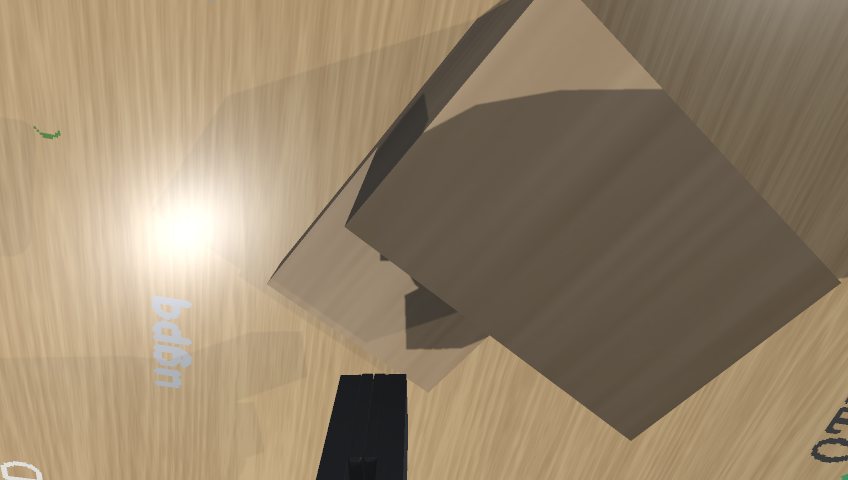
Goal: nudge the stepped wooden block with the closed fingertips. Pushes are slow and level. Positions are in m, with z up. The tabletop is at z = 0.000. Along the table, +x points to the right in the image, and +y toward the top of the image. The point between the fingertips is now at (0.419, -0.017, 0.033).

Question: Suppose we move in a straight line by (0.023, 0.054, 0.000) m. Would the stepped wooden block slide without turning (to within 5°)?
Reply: No.

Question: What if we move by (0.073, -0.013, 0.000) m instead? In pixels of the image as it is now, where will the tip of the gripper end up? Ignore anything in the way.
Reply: (698, 444)

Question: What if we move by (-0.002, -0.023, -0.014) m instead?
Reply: (377, 433)

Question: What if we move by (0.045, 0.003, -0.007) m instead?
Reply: (575, 367)

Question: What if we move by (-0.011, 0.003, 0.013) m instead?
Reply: (311, 438)

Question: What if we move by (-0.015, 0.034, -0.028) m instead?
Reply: (318, 210)
